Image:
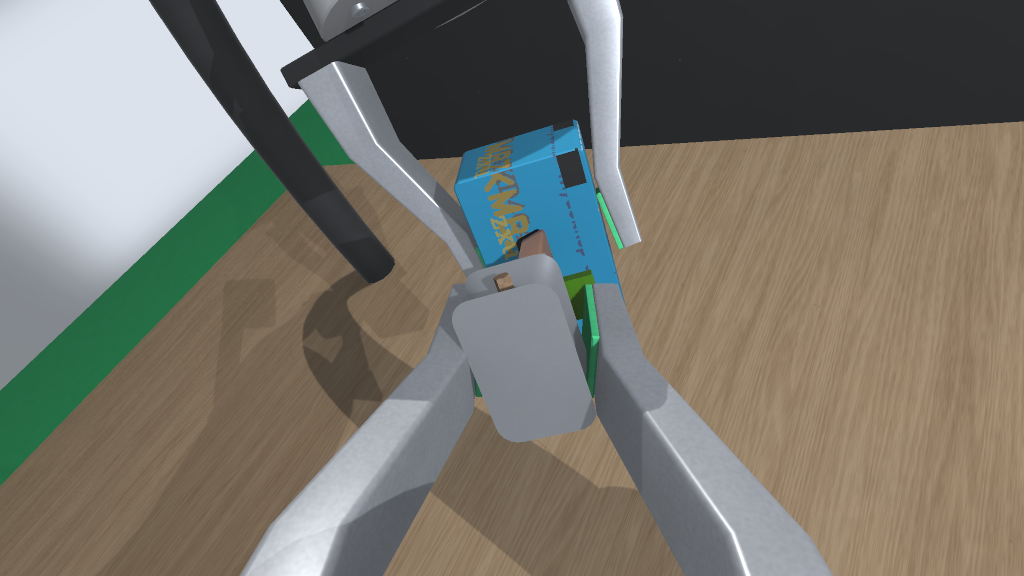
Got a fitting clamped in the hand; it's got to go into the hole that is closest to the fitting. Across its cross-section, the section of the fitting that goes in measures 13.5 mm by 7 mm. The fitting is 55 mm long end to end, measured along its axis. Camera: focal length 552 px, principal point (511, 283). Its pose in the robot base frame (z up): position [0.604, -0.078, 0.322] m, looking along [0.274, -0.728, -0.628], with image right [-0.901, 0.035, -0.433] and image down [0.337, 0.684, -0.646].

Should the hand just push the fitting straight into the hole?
No. Tilt the fitting's tail end 3° right and 10° away from the camera, pivoting on its tip. Shift the fitting 1.3 mm left and 0.8 mm away from the camera. Then push it straight in.
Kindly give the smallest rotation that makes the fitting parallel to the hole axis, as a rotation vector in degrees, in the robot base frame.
[-11, 0, -2]
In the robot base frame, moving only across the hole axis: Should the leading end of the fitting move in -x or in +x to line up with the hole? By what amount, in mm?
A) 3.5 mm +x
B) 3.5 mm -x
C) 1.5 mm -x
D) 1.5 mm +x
D
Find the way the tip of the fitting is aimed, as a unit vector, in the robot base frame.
[0.03, -0.94, -0.34]
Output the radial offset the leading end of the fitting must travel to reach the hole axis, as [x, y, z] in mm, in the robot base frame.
[1.5, 0.0, -0.2]
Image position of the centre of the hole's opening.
(534, 253)
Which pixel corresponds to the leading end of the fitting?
(538, 254)
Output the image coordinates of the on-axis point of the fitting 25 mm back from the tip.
(534, 294)
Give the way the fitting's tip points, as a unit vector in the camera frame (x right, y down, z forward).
[0.09, -0.41, 0.91]
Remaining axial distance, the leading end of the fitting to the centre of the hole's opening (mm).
1.8 mm
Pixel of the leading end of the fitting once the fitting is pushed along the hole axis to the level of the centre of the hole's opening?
(538, 250)
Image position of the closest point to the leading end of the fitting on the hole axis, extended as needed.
(534, 256)
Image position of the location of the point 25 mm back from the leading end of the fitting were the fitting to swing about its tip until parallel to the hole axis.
(539, 311)
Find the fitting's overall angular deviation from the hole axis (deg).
11
